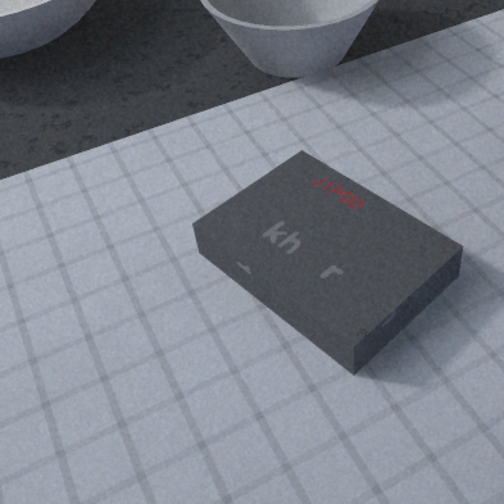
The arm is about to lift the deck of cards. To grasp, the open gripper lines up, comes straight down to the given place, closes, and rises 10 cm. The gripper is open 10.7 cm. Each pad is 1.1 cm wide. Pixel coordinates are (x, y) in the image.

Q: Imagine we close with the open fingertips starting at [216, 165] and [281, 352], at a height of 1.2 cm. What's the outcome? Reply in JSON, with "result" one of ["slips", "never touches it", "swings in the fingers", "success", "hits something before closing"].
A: {"result": "slips"}
